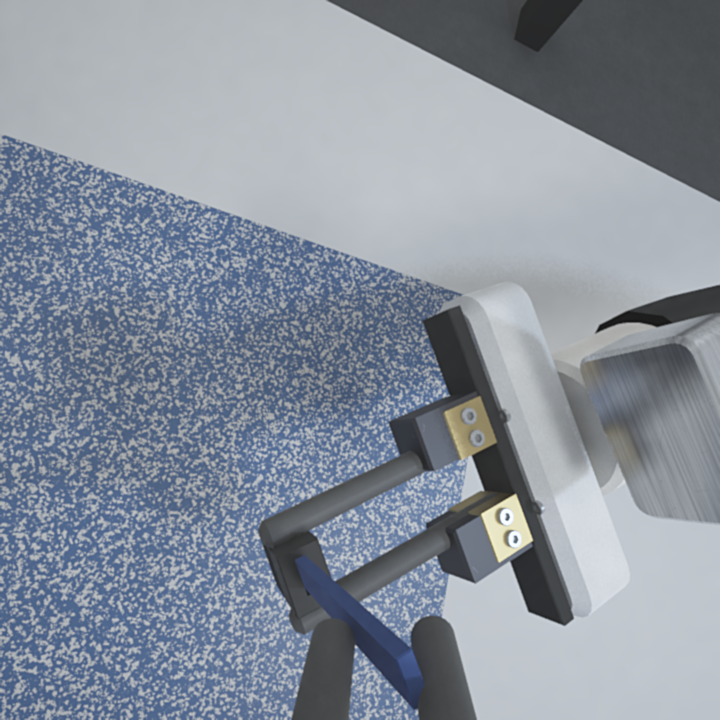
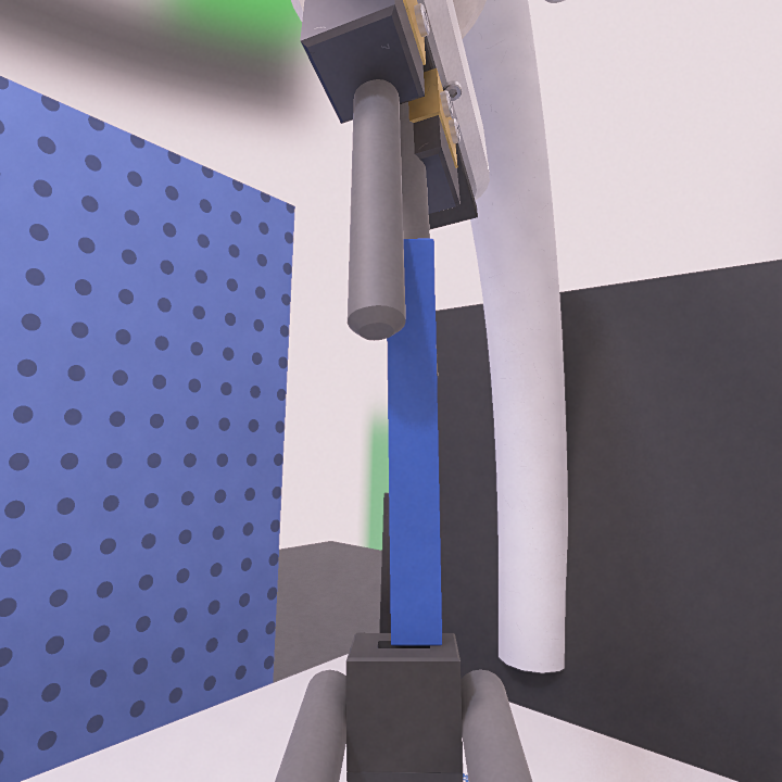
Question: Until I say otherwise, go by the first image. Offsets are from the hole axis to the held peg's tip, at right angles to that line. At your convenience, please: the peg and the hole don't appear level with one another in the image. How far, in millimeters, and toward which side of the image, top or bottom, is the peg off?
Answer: Toward the top, 1.9 mm

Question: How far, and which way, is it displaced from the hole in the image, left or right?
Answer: 1.0 mm left

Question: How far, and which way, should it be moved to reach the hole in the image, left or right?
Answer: 1.0 mm right

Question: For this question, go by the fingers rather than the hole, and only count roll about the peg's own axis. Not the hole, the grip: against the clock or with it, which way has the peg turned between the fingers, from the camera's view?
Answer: against

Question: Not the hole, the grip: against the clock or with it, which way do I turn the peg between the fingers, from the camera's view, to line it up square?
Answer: with
